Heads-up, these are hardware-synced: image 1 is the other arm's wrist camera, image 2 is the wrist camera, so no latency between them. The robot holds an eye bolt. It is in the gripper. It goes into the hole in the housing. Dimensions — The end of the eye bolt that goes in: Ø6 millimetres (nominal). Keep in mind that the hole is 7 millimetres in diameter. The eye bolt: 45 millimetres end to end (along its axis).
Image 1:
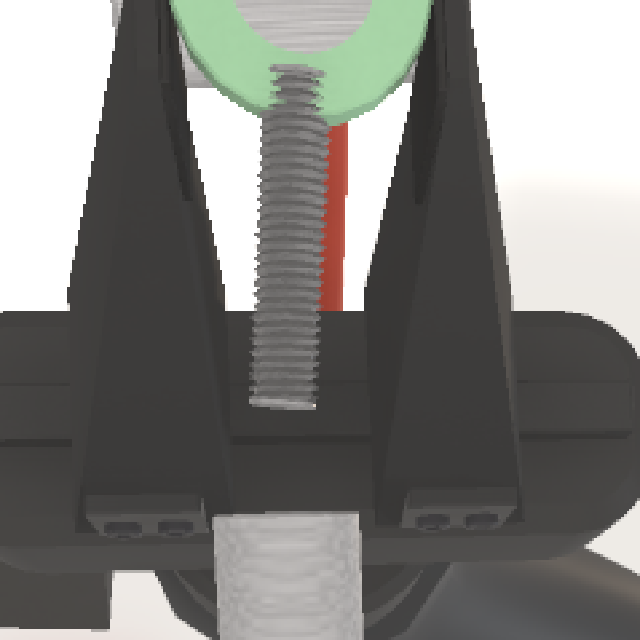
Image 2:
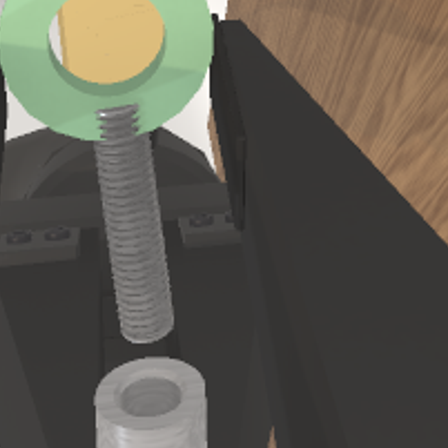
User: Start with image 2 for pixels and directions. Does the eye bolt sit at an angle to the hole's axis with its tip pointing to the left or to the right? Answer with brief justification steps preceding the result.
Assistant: Tip at (147, 327)
30 mm back along its center line: (112, 72)
If it were straight, that would be at (138, 69)
The difference has a component of 25.7 px to the left
At about 9.81 px/mm, that's 25.7 / 9.81 = 2.6 mm
Its rear end leans asin(2.6 / 30) = 5° that way, so its tip points to the right
So: Right

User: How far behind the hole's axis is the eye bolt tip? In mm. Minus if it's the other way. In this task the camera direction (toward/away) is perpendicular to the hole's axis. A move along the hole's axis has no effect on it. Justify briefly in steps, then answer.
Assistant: Image 2: tip at (147, 327), hole at (150, 391)
Image 1: tip at (282, 406), hole at (286, 514)
Let g be the gap along the axis, d the offset away from image 2's camera, and s the offset to the right in image 2
s ≈ 0.0 mm
In image 2 it looks 6.5 mm out along the axis: 0.8 g + 0.6 d = 6.5
In image 1 it looks 9.2 mm out along the axis: 1.0 g - 0.03 d = 9.2
Solving: g = 9.2 mm, d = -1.4 mm
So: -1.4

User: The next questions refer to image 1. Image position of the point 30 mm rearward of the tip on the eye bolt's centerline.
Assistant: (299, 36)

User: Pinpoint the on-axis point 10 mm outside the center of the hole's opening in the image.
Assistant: (281, 395)

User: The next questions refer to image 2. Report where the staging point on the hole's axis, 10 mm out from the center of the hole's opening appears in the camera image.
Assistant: (147, 312)

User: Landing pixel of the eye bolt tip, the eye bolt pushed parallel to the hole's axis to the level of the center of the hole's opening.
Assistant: (150, 400)

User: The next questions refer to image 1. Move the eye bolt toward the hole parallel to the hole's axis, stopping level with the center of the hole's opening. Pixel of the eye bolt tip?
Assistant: (287, 514)
